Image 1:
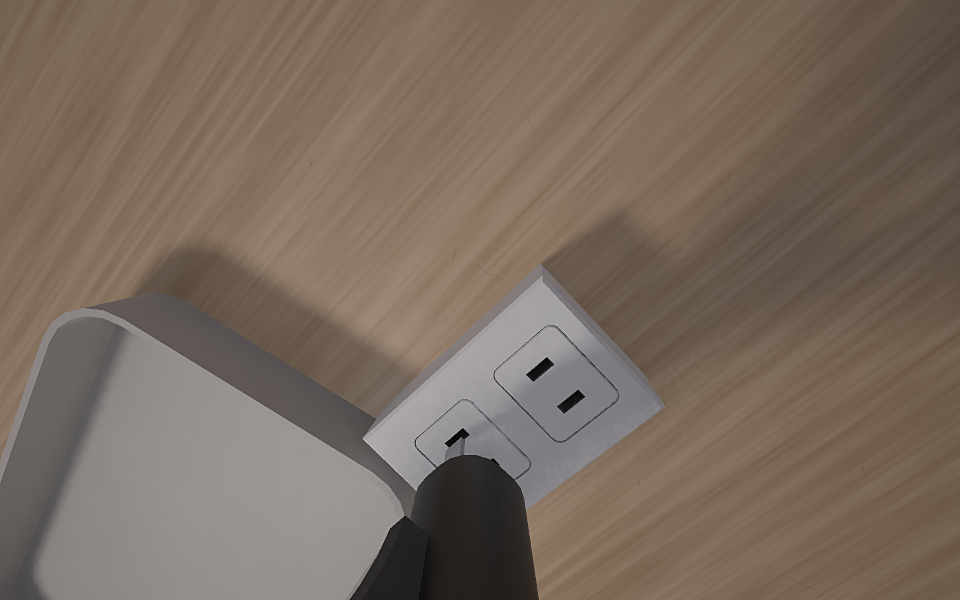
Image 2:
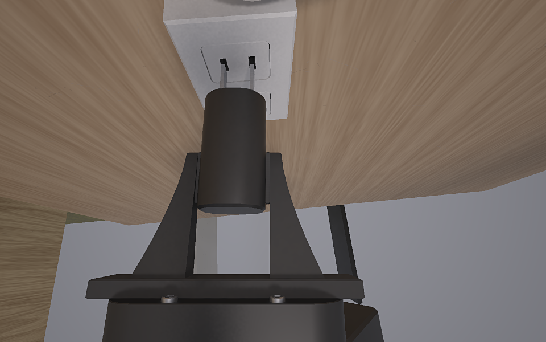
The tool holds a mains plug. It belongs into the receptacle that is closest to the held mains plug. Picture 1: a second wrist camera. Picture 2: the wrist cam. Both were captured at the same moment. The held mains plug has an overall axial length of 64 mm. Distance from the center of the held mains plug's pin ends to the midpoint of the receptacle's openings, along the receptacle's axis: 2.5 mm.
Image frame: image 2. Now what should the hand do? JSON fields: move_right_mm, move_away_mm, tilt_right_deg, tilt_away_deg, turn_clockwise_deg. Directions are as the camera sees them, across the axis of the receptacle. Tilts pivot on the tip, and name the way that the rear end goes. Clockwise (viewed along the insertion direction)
{"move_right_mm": 0.0, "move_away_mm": 0.1, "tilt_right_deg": 5, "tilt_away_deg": -4, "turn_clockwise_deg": 0}

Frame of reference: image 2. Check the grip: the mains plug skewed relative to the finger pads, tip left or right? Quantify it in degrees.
0 degrees
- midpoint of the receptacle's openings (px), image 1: (472, 453)
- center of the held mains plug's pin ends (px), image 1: (470, 459)
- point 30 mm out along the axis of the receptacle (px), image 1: (455, 526)
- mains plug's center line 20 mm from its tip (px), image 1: (469, 506)
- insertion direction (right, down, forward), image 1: [0.11, -0.22, 0.97]
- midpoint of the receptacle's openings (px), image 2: (238, 64)
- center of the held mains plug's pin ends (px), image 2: (238, 68)
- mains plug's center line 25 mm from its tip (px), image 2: (236, 118)
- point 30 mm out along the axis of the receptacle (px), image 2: (241, 121)
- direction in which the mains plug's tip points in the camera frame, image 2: [0.00, -0.96, 0.27]
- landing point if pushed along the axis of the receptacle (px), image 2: (238, 63)
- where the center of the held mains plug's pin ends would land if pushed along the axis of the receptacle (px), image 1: (472, 454)
